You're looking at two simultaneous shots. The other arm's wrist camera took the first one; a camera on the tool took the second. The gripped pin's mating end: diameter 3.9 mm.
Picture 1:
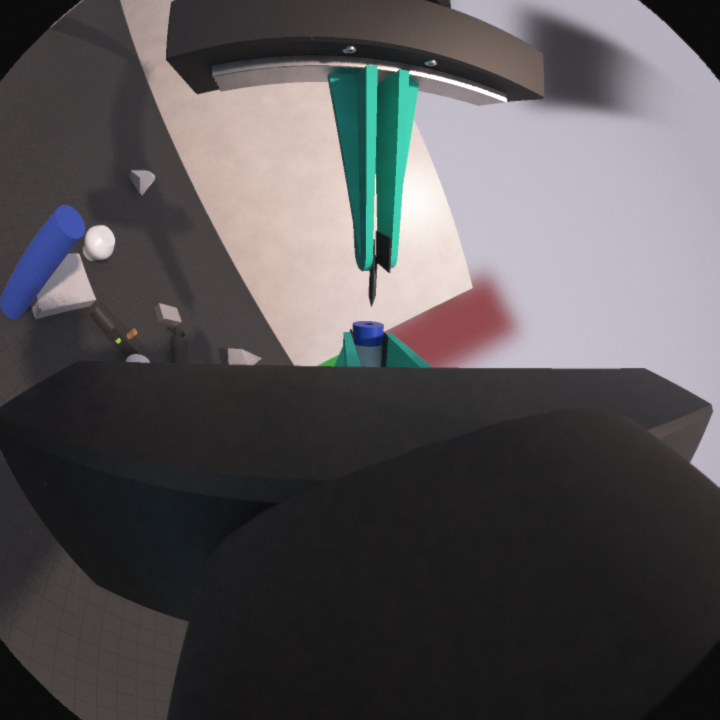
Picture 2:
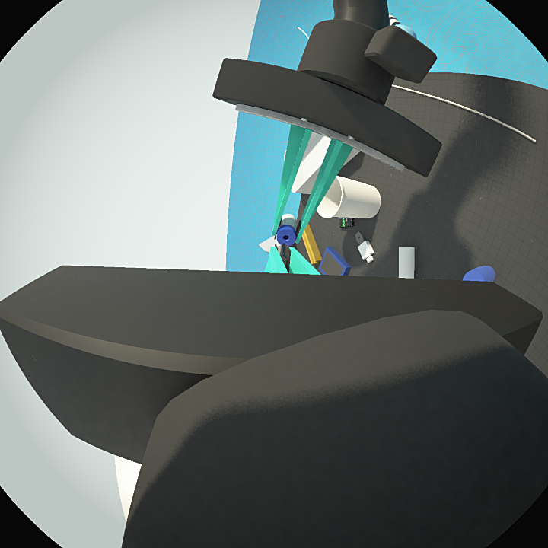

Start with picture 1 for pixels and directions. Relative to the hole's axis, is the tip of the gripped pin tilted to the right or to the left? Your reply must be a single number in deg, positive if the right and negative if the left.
0.0
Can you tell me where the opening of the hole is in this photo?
(368, 324)
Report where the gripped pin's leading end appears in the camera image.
(371, 306)
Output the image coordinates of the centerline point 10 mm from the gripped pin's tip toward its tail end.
(372, 287)
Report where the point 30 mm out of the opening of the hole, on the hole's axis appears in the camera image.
(371, 266)
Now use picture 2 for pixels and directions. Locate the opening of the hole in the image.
(286, 238)
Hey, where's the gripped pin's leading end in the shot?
(283, 243)
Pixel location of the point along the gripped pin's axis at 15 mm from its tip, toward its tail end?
(282, 252)
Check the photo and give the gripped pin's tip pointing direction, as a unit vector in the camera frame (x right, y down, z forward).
[0.11, -0.60, 0.79]
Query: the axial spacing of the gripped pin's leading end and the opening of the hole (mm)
9 mm
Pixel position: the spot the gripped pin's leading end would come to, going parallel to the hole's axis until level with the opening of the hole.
(284, 237)
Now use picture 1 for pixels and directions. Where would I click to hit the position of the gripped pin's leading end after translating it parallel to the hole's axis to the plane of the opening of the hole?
(370, 323)
